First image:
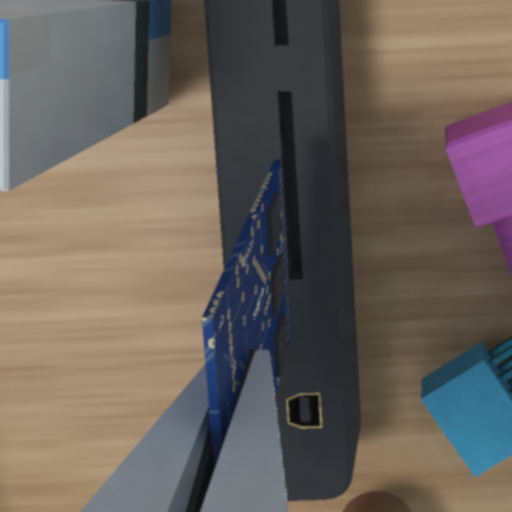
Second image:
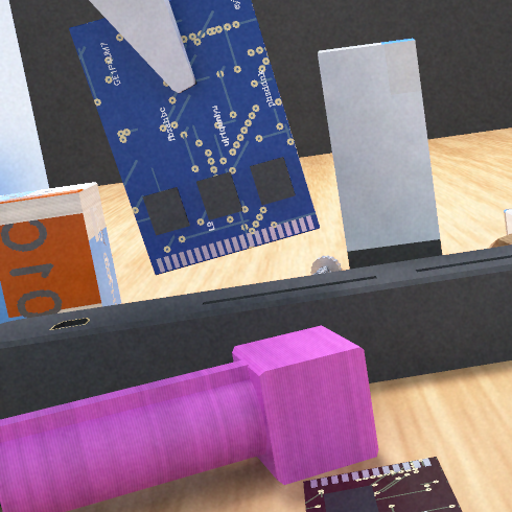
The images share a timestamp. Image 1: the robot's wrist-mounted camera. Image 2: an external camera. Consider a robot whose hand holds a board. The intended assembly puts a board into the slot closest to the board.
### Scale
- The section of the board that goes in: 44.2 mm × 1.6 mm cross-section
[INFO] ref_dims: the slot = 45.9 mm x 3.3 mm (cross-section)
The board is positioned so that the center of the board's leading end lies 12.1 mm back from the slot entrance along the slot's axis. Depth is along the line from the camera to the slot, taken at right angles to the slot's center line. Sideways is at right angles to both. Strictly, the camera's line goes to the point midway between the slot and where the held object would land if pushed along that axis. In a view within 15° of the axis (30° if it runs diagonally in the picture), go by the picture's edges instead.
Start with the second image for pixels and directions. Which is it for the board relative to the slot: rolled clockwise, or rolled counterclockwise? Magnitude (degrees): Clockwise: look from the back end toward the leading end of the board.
2 degrees clockwise
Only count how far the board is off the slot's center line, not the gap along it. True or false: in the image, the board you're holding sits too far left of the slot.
True
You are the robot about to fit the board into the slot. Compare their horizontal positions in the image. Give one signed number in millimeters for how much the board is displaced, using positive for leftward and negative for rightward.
+11.6 mm
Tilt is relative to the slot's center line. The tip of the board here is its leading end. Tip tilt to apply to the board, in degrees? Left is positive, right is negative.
+8°
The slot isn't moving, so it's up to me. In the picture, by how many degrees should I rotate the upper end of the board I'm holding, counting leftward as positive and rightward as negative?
-8°
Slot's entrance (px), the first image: [290, 186]
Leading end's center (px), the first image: [282, 251]
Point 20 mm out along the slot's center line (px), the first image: [274, 211]
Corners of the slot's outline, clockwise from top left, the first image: [277, 91], [291, 90], [302, 279], [289, 279]
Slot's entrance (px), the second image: [290, 290]
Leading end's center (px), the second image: [238, 251]
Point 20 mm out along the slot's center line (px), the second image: [278, 215]
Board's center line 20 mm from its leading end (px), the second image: [214, 177]
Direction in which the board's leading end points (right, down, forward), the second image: [0.26, 0.94, 0.23]
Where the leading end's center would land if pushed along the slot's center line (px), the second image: [246, 296]
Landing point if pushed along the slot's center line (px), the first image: [291, 234]
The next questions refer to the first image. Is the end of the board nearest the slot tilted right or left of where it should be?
left
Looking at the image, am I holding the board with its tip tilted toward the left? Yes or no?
Yes
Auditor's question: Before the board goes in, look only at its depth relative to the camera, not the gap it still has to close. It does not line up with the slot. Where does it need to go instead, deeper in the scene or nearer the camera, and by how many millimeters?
Nearer the camera, 10.0 mm
